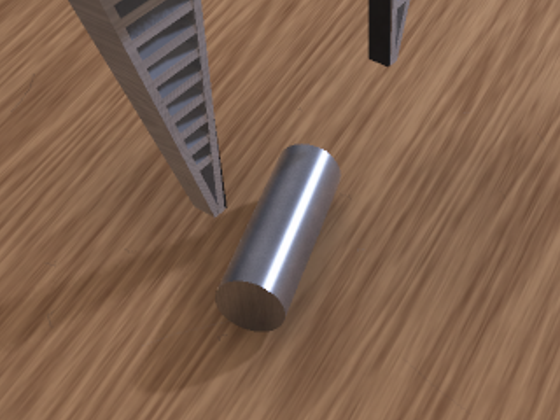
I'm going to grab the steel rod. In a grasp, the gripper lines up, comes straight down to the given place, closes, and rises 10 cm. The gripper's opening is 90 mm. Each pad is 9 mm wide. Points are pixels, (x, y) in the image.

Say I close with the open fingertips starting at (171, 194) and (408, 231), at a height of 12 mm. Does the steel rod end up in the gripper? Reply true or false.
true
